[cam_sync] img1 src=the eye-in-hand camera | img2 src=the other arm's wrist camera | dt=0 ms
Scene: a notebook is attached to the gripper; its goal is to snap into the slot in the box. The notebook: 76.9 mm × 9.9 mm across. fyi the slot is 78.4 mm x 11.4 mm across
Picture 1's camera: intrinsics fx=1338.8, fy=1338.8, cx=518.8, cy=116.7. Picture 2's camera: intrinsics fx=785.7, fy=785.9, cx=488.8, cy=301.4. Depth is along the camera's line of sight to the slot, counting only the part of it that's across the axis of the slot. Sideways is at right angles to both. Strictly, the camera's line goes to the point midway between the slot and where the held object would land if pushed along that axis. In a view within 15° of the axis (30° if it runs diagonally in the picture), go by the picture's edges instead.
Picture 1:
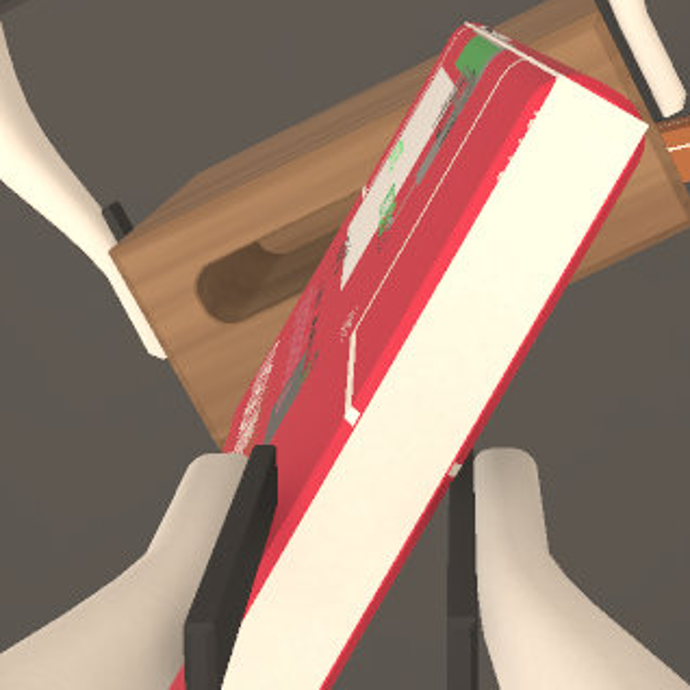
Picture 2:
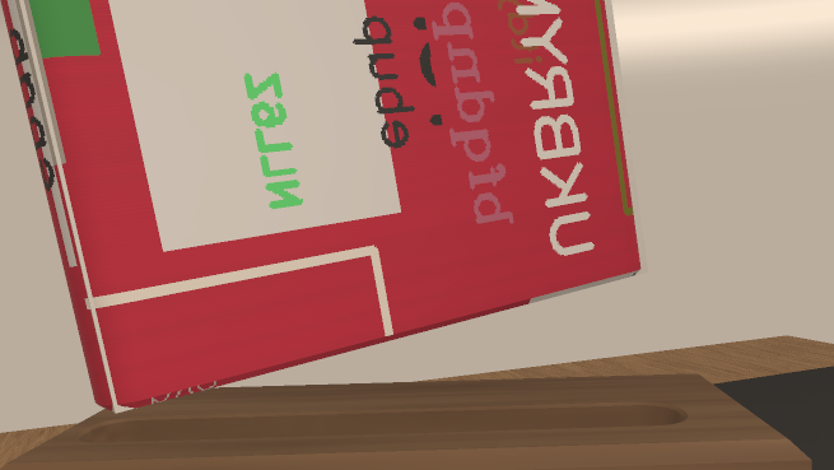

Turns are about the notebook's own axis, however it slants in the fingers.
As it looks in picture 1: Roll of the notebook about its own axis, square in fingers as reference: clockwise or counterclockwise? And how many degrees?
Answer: 30° clockwise

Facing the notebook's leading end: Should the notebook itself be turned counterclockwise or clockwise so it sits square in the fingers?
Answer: Clockwise

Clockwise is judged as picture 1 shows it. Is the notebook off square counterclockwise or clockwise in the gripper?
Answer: Clockwise
